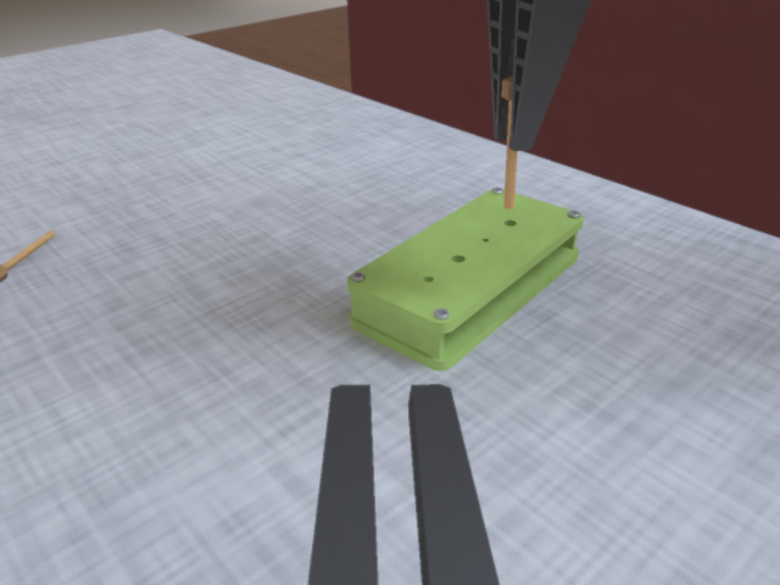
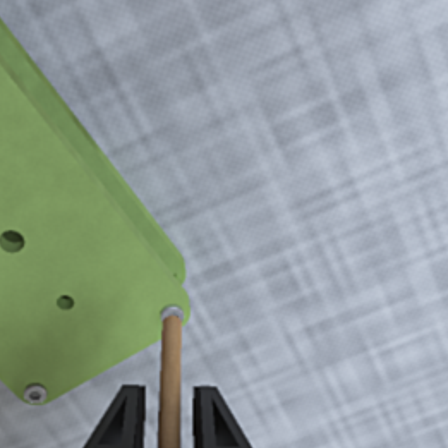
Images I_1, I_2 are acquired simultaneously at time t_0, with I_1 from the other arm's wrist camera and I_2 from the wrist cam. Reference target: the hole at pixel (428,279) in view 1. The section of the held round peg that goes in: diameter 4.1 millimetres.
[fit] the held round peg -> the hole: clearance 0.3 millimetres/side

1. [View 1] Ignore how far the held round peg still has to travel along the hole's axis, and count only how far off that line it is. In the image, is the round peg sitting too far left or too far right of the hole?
Right
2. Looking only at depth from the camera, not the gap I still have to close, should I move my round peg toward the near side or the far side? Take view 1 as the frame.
Toward the far side.
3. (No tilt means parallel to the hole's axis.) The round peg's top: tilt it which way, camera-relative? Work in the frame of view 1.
Toward the camera.
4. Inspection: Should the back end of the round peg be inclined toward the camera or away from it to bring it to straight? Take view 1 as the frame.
The back end should be inclined 3° toward the camera.
